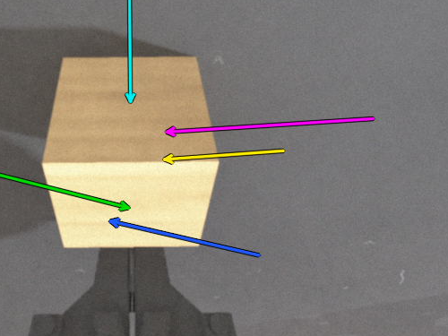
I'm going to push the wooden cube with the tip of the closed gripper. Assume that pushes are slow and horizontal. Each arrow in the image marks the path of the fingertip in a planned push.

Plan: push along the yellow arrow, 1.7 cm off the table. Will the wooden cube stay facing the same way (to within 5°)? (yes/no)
yes
